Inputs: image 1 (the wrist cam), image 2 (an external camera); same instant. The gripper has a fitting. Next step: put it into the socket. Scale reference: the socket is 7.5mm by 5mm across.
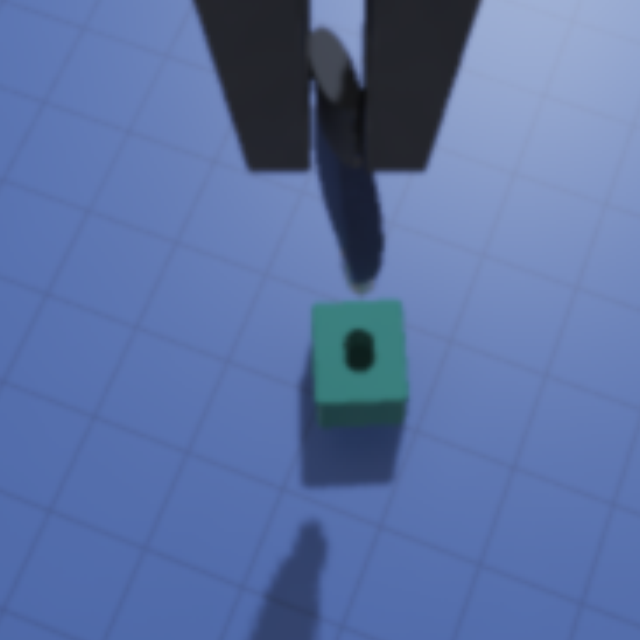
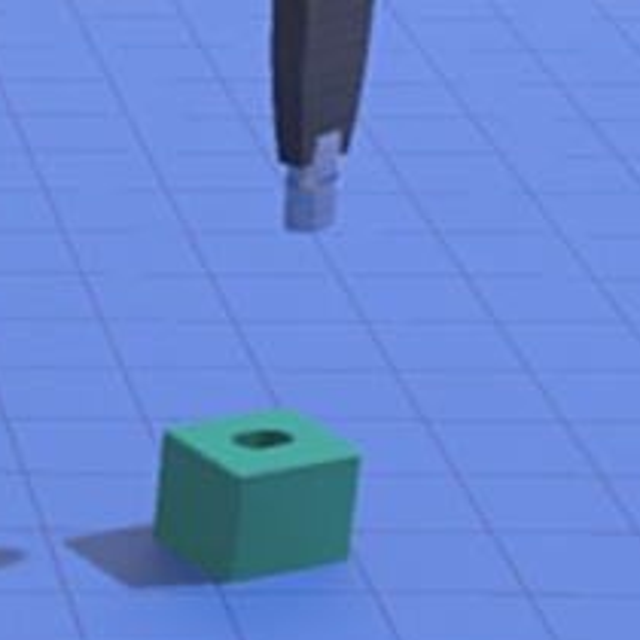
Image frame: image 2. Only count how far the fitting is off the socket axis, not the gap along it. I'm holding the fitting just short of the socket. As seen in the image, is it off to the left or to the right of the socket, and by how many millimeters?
To the right, 2.4 mm
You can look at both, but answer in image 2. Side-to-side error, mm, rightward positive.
2.4 mm
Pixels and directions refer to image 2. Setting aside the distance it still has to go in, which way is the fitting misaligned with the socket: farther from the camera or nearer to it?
Farther
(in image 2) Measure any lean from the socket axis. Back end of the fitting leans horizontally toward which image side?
Left
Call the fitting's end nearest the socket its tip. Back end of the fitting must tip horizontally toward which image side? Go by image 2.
Right
